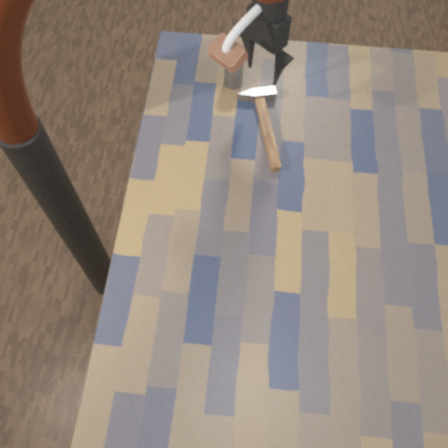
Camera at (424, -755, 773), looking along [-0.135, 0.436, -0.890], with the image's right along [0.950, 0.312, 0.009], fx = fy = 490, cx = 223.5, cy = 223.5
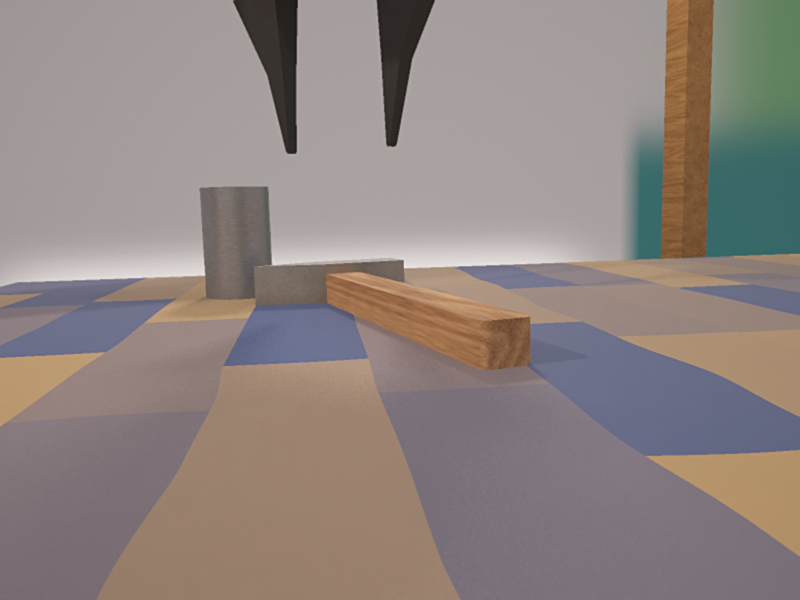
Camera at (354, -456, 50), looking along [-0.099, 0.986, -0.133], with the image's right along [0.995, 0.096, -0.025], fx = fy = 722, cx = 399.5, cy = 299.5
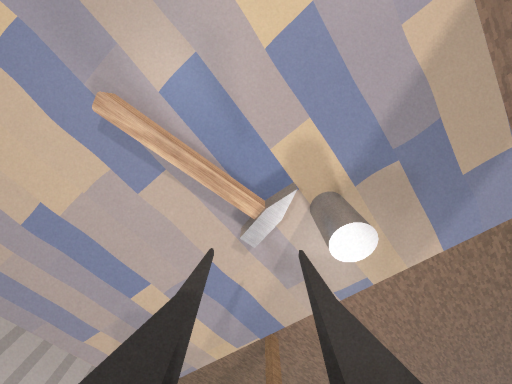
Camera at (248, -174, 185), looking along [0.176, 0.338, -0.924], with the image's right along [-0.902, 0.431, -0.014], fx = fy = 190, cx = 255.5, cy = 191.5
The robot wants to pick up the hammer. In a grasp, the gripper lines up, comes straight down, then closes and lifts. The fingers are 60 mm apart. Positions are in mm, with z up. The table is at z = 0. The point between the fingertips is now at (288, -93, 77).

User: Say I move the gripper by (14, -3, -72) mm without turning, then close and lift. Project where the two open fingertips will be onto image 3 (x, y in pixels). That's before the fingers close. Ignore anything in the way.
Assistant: (216, 208) and (272, 209)

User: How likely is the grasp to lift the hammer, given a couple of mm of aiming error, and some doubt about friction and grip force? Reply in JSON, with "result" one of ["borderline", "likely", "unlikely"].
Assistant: {"result": "unlikely"}
